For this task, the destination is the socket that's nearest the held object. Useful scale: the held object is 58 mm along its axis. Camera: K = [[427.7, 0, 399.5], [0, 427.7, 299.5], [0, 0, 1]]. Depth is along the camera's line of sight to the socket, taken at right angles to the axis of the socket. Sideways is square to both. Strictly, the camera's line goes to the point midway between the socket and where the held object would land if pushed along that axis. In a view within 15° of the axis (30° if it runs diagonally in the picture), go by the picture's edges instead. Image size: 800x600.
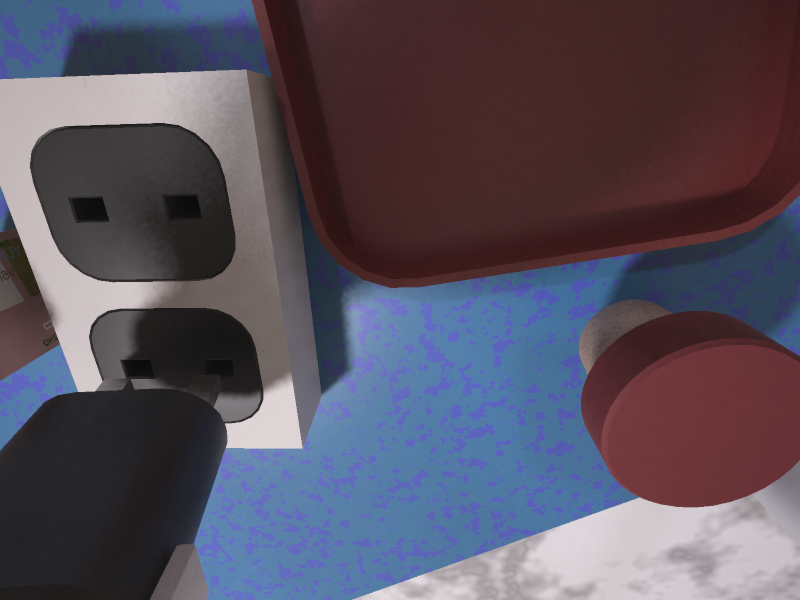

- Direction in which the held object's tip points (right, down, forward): [-0.09, -0.49, 0.87]
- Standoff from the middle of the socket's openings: 3 mm
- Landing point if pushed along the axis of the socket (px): (171, 374)
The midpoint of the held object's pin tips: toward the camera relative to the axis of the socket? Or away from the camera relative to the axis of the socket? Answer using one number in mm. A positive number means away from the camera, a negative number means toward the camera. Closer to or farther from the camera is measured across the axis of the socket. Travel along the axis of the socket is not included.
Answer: 3
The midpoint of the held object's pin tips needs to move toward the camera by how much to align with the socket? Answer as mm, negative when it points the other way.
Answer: 3
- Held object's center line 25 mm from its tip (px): (118, 459)
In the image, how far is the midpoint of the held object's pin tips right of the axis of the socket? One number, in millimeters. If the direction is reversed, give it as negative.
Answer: 0
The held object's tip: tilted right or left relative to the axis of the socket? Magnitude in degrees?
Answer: 10° left
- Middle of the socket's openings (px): (178, 369)
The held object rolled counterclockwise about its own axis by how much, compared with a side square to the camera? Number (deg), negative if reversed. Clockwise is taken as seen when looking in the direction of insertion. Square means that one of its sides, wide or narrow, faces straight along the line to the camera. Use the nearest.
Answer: 35
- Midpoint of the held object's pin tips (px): (165, 381)
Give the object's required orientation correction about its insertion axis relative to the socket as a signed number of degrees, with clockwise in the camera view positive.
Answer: -2°
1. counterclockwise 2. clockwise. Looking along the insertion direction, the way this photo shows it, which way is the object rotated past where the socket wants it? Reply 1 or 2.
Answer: 2
